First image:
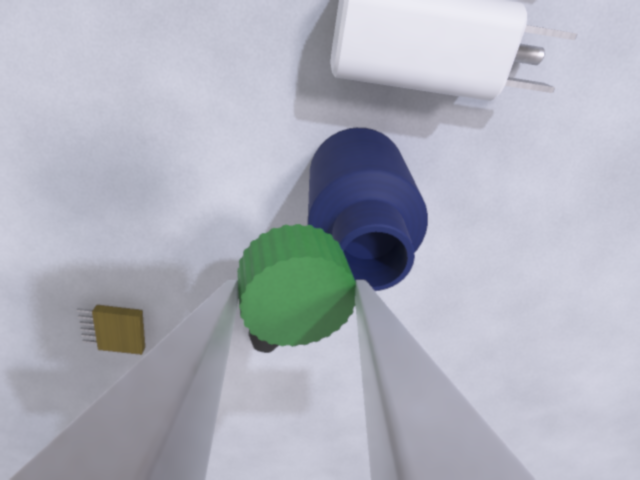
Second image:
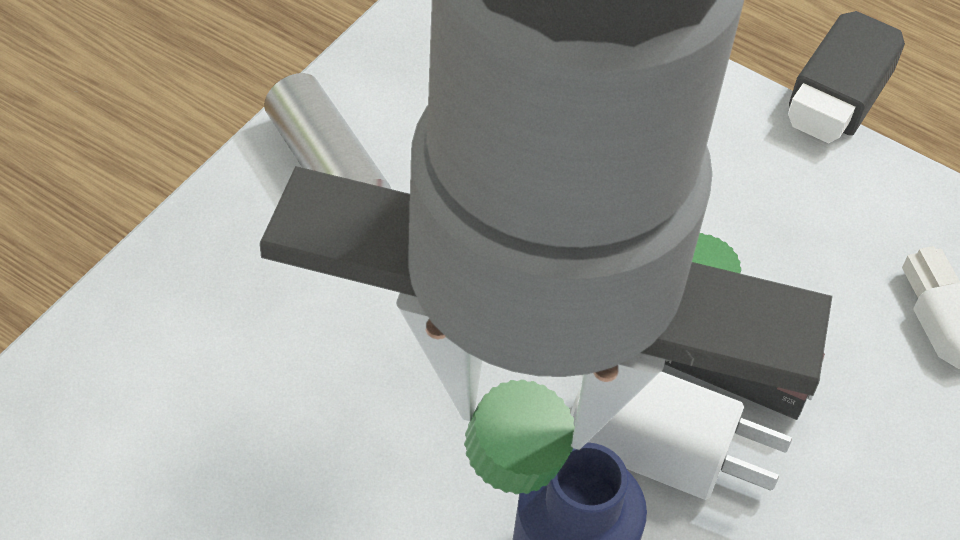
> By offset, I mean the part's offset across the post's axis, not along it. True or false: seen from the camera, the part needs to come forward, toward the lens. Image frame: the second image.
True
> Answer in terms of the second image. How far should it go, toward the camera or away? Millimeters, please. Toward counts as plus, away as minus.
+1.9 mm
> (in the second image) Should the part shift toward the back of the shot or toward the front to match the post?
Toward the front
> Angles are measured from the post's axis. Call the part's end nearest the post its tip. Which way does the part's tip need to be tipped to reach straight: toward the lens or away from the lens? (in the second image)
Toward the lens, by 4.2°.
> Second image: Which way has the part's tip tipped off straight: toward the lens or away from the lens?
Away from the lens, by 4.2°.
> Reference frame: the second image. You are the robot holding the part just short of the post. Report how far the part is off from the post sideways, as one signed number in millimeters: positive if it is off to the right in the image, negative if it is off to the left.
-19.2 mm
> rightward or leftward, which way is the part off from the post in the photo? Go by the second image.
leftward
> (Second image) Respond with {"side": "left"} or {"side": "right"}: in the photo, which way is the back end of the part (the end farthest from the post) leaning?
{"side": "right"}
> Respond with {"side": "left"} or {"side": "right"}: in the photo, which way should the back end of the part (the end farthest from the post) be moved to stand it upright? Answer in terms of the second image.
{"side": "left"}
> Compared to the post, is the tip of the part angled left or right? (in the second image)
Left.
